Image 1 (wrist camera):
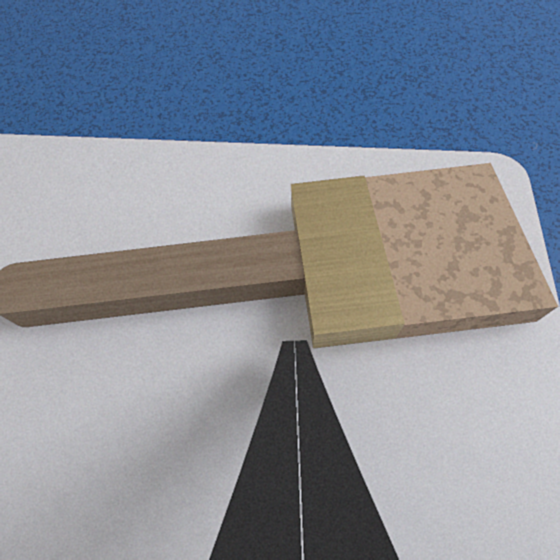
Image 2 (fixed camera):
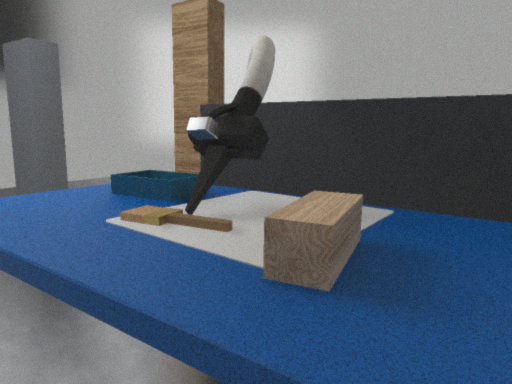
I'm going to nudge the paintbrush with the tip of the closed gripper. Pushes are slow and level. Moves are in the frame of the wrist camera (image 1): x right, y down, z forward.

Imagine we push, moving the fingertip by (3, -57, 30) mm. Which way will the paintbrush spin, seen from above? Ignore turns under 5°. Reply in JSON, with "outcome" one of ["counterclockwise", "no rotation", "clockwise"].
{"outcome": "clockwise"}
